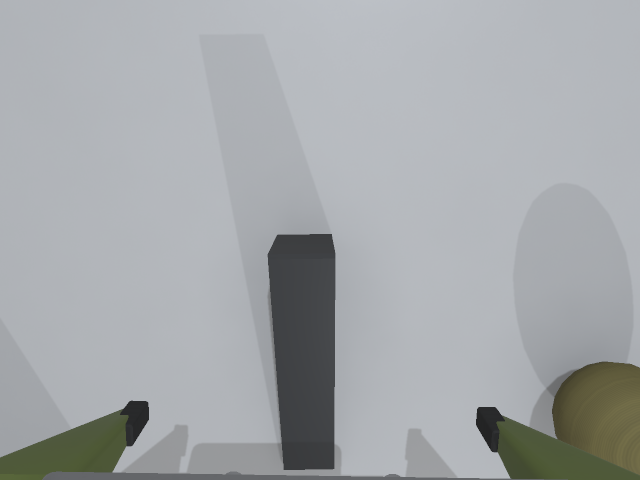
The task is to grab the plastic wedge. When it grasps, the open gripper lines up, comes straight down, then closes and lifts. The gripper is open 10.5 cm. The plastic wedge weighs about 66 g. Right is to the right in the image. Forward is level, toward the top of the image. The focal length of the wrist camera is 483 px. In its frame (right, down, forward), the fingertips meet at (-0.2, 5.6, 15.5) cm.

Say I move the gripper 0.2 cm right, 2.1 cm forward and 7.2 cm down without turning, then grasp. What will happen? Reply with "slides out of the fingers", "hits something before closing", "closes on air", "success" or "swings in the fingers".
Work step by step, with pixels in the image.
Open fingertips: (204, 286) and (432, 291)
Their height above the table: 0.7 cm
Way in: clear.
The fingers overlap it by 3.0 cm from their tips.
Width at the pads: 2.5 cm
Once gripped, the pads press on it head-on.
Weight: about 66 g
Center of mass: (305, 332), 1.8 cm horizontally from the middle of where it's gripped
The pads can hold that.
Answer: success

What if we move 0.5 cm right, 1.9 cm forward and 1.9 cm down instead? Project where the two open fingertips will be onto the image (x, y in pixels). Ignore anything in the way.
(179, 333) and (477, 338)
